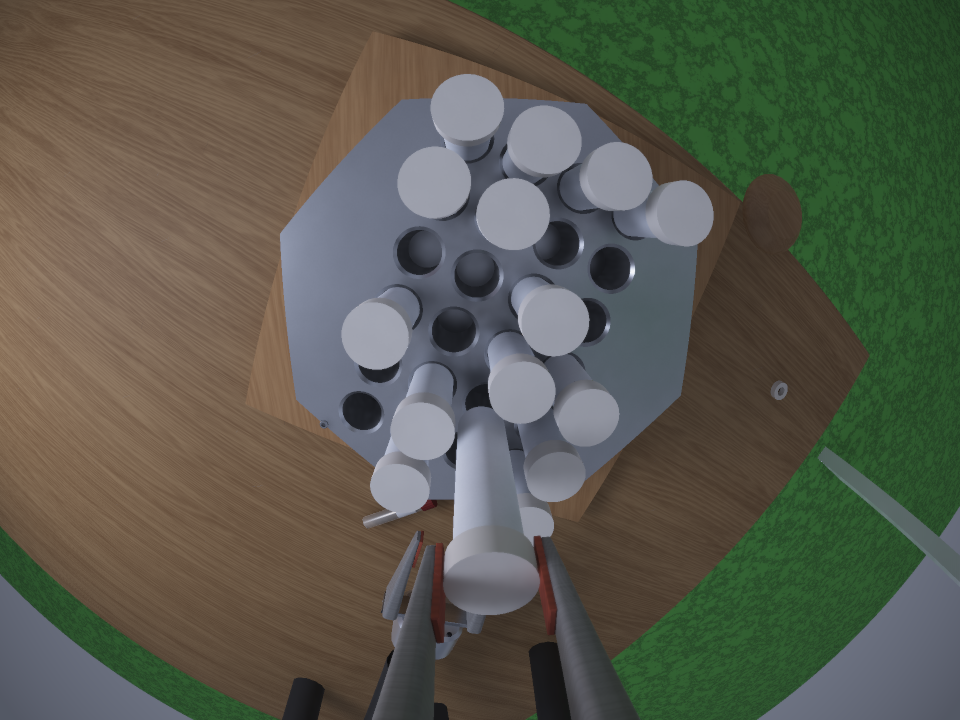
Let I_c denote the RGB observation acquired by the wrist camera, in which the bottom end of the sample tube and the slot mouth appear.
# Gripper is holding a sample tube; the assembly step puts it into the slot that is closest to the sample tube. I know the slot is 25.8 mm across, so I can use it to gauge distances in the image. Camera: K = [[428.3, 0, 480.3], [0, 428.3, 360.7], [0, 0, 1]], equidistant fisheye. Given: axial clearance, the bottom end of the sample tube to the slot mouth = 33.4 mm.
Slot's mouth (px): (486, 404)
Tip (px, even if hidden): (481, 427)
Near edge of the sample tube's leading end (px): (479, 408)
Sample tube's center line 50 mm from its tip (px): (484, 477)
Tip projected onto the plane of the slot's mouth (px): (479, 402)
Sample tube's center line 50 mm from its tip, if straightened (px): (484, 477)
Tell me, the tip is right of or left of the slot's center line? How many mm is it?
Left, 4 mm
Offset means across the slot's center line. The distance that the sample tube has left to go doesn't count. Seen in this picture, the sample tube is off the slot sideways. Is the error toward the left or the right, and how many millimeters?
Toward the left, 4 mm
